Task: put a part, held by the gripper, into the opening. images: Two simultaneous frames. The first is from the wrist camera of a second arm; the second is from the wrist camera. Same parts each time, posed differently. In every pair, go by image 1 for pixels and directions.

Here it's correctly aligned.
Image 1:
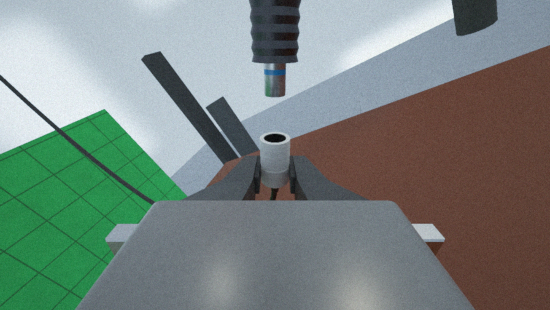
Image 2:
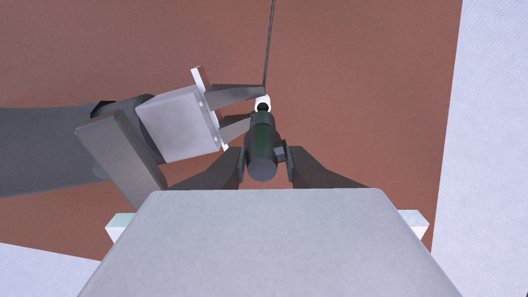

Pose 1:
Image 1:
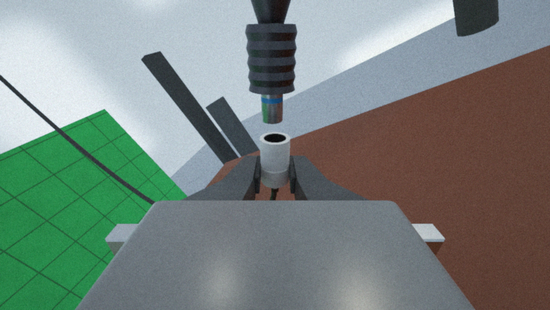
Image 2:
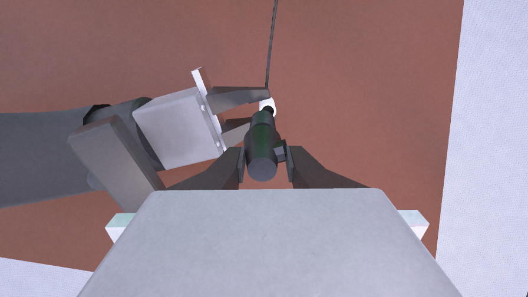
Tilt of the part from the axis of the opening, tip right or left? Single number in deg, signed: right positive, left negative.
+0.3

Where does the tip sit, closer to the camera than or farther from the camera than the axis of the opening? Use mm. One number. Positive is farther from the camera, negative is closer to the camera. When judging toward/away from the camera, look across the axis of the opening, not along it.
-4

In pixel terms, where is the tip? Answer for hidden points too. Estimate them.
(272, 120)

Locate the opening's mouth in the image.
(275, 137)

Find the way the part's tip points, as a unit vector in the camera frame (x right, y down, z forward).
[0.00, 0.86, 0.51]

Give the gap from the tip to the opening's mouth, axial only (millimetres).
10

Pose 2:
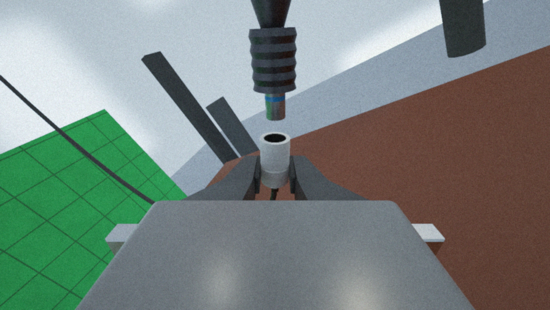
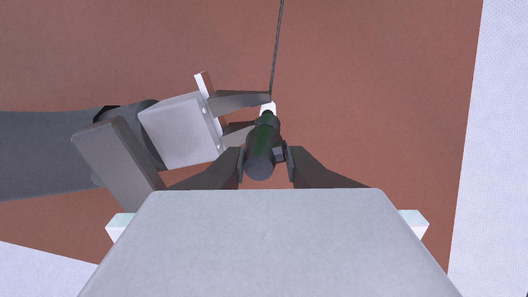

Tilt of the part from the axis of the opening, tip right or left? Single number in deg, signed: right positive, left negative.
+2.2

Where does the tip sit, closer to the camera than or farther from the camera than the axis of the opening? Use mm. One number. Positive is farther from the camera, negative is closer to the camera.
+2

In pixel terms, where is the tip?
(275, 117)

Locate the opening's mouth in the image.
(275, 137)

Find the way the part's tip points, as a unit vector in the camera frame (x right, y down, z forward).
[0.04, 0.85, 0.52]

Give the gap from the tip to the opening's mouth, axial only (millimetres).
9

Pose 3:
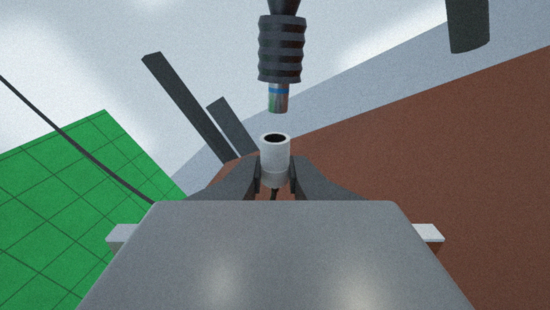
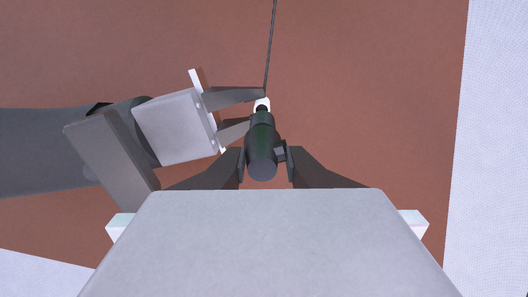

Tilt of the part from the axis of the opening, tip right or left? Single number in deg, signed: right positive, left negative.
-2.8

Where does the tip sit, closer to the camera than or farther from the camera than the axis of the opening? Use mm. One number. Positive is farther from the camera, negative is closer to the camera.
+1

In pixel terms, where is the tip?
(277, 111)

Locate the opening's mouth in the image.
(275, 137)

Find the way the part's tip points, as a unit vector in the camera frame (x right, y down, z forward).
[-0.05, 0.88, 0.47]

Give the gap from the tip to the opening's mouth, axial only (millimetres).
12

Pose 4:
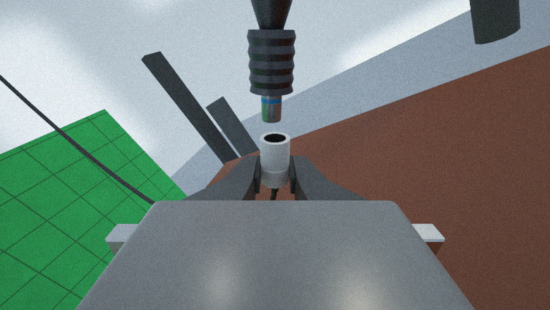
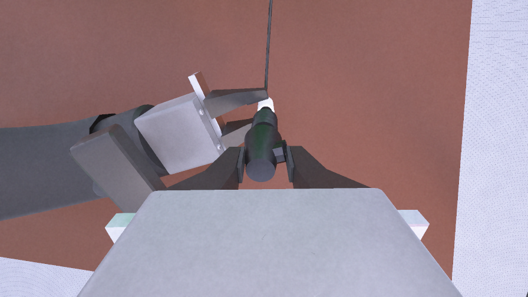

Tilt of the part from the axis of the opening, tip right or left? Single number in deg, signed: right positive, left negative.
-0.5

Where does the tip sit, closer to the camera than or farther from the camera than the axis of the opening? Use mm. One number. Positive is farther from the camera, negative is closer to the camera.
0

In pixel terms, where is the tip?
(271, 119)

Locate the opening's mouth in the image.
(275, 137)

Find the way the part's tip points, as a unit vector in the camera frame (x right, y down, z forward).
[-0.01, 0.85, 0.53]

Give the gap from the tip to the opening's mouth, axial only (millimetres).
9

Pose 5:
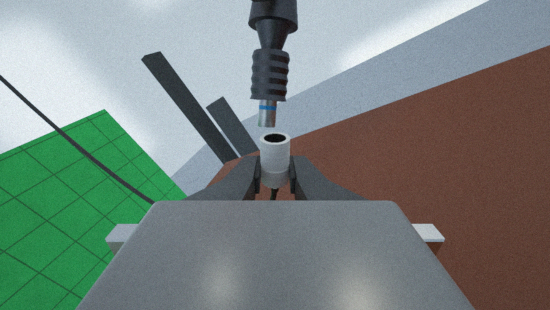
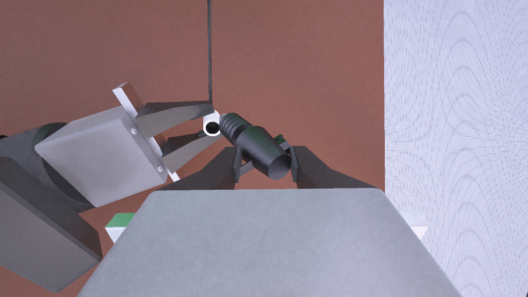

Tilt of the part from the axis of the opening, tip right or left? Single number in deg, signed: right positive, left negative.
-4.8

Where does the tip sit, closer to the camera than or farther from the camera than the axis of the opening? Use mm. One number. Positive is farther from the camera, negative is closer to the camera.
+11

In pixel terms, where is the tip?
(266, 126)

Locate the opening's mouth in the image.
(275, 137)

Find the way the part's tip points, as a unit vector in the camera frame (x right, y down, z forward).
[-0.08, 0.97, 0.22]

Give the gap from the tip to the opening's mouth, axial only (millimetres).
1
